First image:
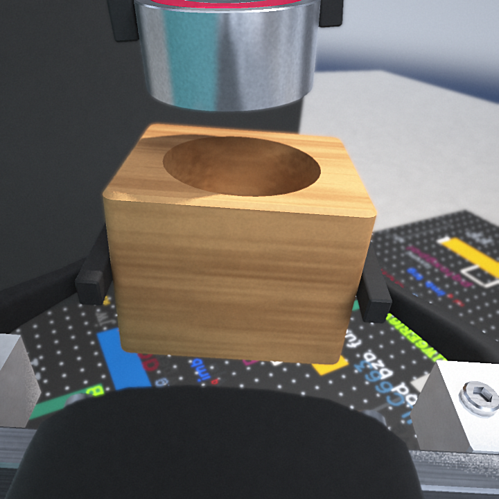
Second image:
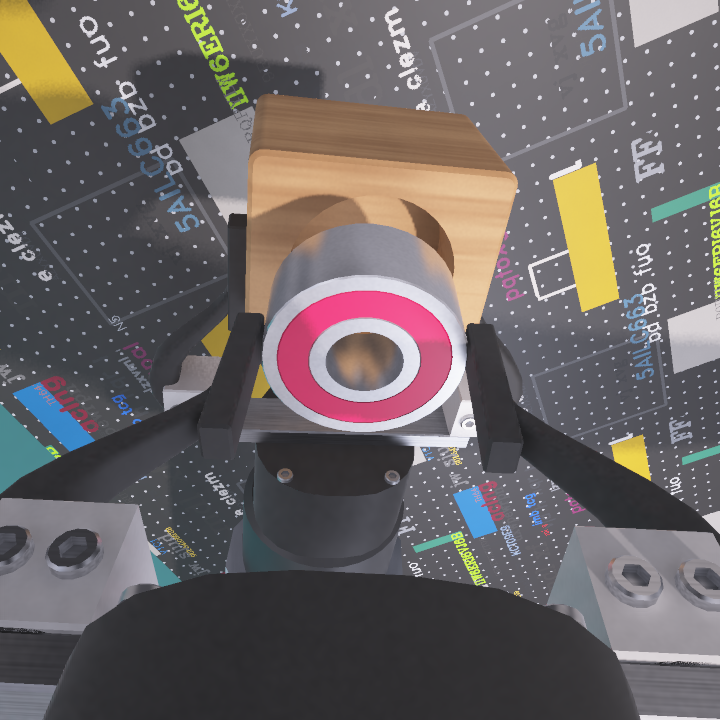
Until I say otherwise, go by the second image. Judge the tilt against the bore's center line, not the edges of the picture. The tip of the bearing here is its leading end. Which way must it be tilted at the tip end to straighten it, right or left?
left
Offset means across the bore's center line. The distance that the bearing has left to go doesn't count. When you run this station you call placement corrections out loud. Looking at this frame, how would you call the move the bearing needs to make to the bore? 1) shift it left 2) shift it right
2
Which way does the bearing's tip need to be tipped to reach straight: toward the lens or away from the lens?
Away from the lens, by 3°.
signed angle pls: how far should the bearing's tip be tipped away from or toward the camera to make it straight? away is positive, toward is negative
+3°
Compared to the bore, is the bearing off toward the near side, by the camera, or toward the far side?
Toward the near side, 3.8 mm.
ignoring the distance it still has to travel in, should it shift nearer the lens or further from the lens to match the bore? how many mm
further from the lens, 3.8 mm
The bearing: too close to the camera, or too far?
Too close
